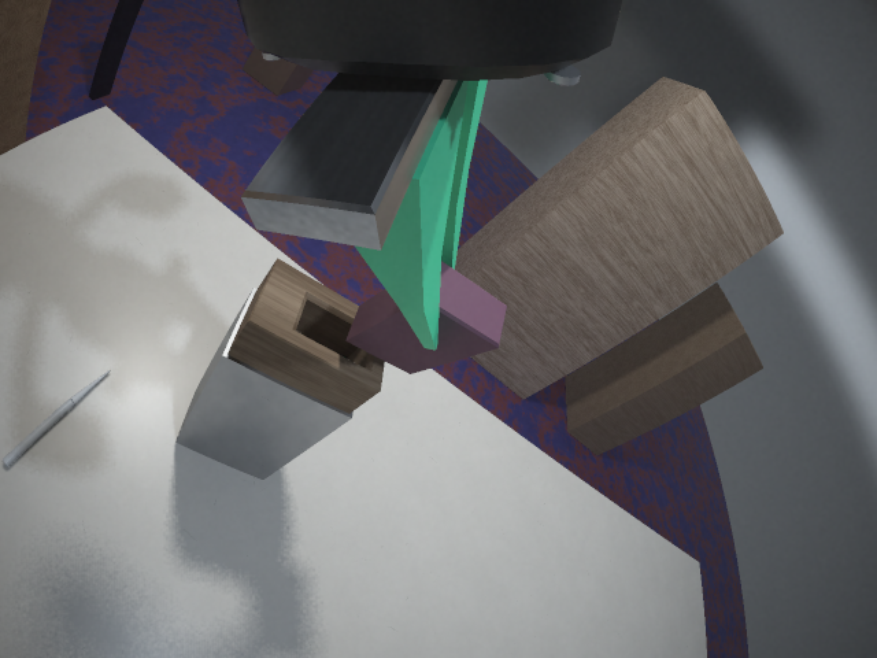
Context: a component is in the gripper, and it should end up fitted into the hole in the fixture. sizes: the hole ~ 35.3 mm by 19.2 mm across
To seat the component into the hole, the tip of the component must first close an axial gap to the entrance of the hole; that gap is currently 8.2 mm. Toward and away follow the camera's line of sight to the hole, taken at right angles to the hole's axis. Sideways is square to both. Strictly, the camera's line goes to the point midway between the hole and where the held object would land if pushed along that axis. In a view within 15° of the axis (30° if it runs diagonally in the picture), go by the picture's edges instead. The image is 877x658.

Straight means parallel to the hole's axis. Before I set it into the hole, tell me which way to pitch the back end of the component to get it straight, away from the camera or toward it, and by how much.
Away from the camera by 18°

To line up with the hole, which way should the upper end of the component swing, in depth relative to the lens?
Away from the lens

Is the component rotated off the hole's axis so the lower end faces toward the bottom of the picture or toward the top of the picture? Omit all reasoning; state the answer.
Up

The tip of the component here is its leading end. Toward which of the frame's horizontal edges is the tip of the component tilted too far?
Toward the top edge

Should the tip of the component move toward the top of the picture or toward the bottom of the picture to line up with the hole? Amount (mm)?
Up, 16.8 mm

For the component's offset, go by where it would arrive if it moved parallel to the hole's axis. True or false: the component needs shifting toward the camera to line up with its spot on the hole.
True

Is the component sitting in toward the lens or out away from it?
out

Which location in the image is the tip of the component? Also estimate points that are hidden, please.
[383, 341]

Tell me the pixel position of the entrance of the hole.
[338, 331]

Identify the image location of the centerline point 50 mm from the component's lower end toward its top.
[454, 309]

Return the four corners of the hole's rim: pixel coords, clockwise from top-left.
[308, 296], [374, 333], [368, 366], [297, 328]

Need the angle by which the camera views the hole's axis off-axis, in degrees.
45°

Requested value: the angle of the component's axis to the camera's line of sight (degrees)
32°

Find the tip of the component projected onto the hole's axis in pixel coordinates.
[347, 321]

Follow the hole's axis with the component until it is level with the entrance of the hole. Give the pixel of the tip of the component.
[373, 349]
